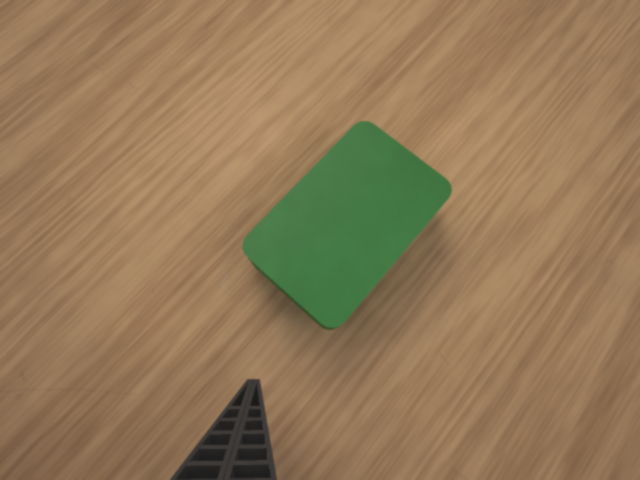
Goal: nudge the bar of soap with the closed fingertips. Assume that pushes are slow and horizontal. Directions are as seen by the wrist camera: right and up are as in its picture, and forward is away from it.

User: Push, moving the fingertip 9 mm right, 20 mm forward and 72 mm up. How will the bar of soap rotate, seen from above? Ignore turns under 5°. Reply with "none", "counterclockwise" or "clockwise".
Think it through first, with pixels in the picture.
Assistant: The push goes from (254, 392) to (281, 223).
In the picture, it goes mostly up.
The center of mass is at (347, 225). Projected to the push's height, it's at (348, 221).
The push's line passes left of the center of mass.
Pushing up, left of the center of mass, turns it clockwise.
Answer: clockwise

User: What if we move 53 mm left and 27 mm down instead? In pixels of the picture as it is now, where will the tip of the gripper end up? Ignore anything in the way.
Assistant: (127, 457)

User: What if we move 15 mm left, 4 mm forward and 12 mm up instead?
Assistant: (220, 360)
